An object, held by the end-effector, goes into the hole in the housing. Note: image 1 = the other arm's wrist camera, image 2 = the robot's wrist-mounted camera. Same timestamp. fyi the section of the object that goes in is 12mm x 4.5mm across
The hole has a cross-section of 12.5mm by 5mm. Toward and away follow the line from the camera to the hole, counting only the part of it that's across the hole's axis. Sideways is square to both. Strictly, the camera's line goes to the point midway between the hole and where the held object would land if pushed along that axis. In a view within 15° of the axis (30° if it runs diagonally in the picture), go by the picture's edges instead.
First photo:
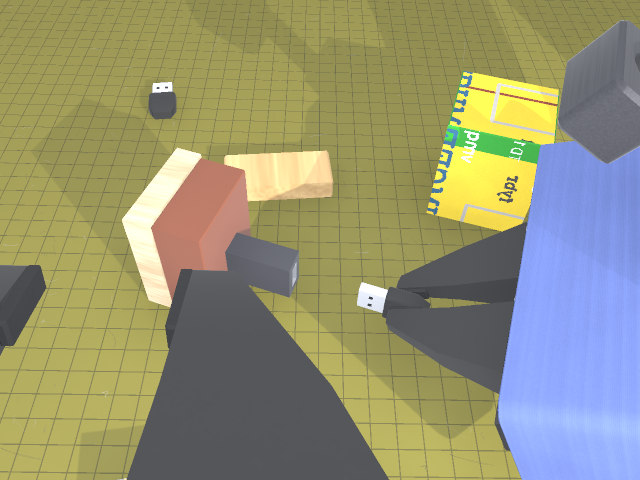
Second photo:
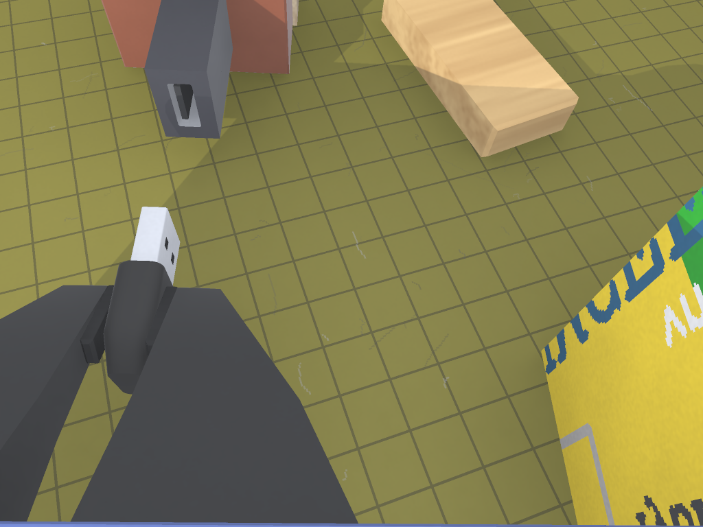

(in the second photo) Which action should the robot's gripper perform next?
It's lined up and straight, so guide it straight in.
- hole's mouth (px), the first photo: [294, 274]
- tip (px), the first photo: [359, 293]
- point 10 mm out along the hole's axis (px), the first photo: [315, 280]
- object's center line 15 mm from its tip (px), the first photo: [392, 303]
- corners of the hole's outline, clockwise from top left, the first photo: [296, 261], [296, 278], [292, 286], [292, 270]
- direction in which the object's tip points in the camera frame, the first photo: [-0.94, -0.27, 0.19]
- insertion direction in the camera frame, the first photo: [-0.94, -0.27, 0.19]
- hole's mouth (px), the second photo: [184, 106]
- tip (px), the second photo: [162, 224]
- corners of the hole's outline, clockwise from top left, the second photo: [166, 83], [191, 84], [201, 127], [178, 126]
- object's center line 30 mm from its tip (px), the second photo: [132, 381]
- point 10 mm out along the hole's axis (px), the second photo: [178, 142]
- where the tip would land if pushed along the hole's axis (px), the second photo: [184, 105]
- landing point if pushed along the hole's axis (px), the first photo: [294, 274]
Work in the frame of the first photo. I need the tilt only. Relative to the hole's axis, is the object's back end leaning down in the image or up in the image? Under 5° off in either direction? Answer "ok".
ok
